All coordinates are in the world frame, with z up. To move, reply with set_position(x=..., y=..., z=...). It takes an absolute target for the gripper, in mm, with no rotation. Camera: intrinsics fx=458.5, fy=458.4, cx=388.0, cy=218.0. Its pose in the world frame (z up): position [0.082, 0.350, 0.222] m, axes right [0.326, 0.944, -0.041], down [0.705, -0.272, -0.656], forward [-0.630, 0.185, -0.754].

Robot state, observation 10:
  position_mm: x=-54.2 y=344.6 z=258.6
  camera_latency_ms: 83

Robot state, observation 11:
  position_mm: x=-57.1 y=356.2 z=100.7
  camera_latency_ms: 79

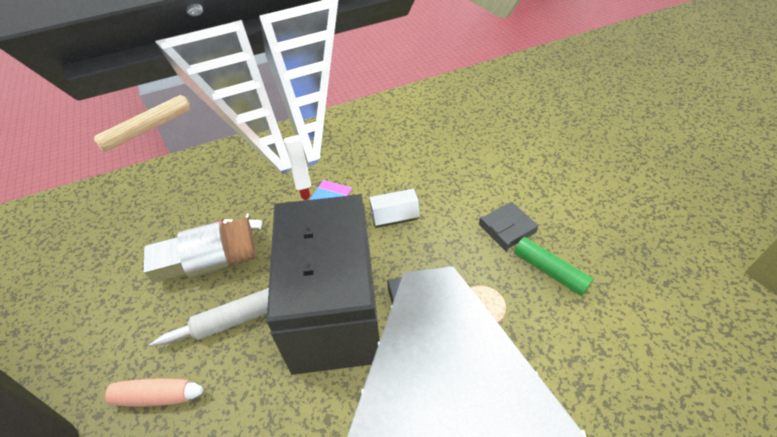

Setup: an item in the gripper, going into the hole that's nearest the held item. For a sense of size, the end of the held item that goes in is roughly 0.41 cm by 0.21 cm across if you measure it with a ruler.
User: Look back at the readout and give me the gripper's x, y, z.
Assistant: x=-57.1 y=356.2 z=100.7
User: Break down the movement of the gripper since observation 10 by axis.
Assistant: x=-2.9 y=11.6 z=-157.9
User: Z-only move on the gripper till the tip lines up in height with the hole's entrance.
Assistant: set_position(x=-57.1, y=356.2, z=75.7)
